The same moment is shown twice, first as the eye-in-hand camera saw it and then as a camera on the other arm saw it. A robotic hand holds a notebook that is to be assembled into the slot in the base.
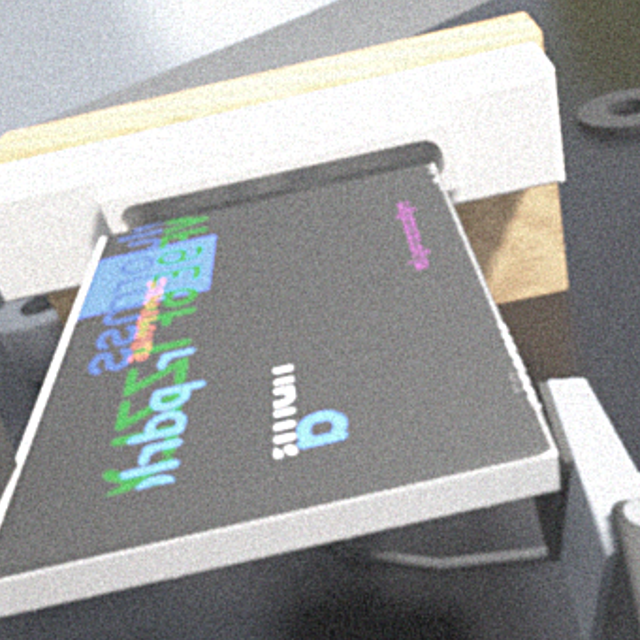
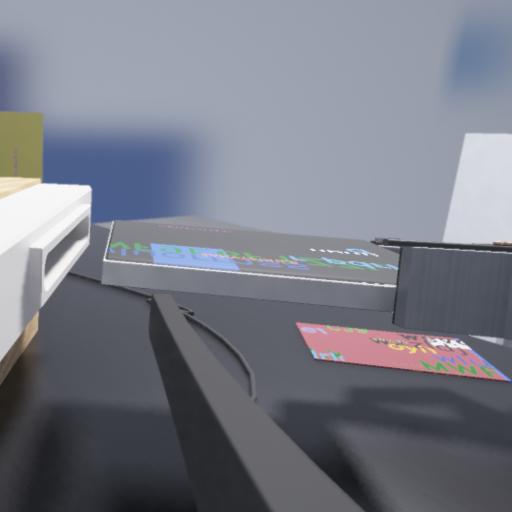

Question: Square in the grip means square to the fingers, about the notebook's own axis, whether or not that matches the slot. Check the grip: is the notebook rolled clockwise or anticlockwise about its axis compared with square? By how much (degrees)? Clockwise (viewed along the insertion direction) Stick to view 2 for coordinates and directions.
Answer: 9° anticlockwise
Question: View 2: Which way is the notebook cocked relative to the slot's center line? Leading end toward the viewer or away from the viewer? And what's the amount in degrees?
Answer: 5° toward
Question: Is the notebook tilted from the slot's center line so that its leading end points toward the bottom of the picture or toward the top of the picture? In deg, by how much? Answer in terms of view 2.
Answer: 1° up
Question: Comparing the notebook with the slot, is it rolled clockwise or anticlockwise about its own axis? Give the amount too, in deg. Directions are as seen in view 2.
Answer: 2° clockwise
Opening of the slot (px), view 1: (281, 194)
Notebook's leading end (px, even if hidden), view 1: (273, 213)
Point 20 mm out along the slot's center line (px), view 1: (275, 226)
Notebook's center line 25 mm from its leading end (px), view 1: (273, 261)
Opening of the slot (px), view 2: (71, 245)
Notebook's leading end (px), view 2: (108, 246)
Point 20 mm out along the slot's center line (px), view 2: (123, 249)
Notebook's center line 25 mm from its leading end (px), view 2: (175, 251)
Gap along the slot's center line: 14.5 mm
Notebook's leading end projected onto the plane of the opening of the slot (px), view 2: (71, 243)
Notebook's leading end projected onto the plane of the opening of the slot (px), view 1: (277, 190)
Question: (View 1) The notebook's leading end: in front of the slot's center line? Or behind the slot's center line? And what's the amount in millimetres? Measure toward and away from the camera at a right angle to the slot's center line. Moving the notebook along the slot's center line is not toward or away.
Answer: 0.7 mm in front
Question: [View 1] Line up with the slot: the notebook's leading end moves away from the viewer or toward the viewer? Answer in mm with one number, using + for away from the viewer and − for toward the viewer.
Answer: 0.7
